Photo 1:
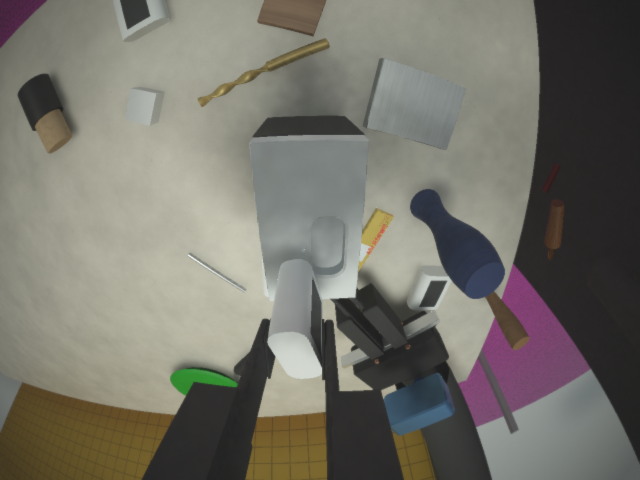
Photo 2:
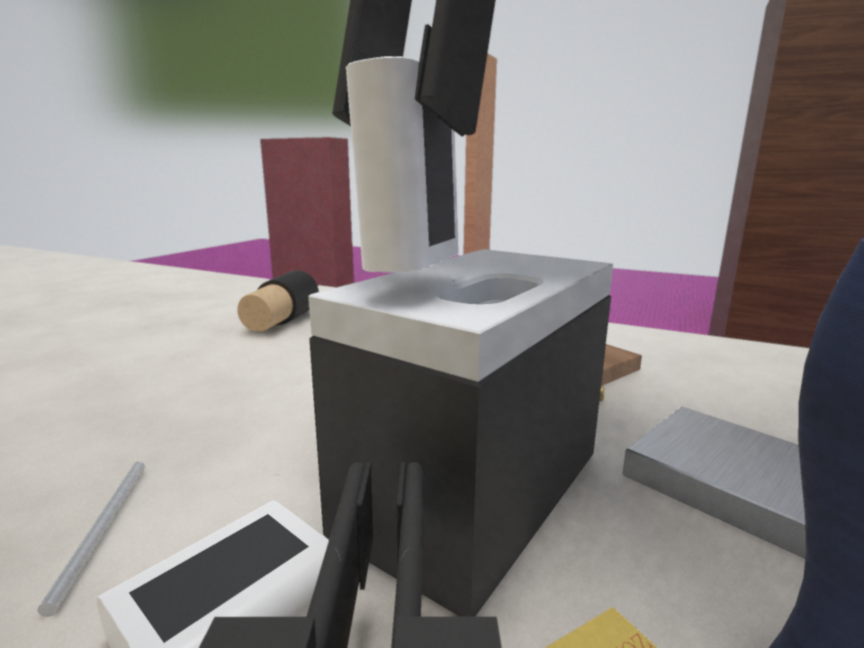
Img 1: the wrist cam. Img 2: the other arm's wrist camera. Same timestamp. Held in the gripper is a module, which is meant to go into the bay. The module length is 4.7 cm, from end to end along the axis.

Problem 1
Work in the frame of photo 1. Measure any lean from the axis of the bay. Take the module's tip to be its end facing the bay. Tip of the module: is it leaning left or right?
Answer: Right.

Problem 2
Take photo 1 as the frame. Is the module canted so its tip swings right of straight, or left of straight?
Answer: Right

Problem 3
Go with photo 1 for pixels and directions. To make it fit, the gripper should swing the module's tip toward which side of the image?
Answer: Left

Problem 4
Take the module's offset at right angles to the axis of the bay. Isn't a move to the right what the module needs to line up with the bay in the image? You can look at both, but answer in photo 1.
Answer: Yes

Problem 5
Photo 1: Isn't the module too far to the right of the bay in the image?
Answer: No

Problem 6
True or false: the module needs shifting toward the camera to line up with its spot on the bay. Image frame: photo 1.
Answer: True

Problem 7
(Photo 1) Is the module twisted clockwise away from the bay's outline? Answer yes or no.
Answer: No

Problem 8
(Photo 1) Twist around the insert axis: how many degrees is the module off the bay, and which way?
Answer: 14°, counterclockwise

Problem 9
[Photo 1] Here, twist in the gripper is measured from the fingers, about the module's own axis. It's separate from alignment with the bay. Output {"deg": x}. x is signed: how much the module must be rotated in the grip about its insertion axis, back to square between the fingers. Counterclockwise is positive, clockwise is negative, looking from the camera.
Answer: {"deg": -14}
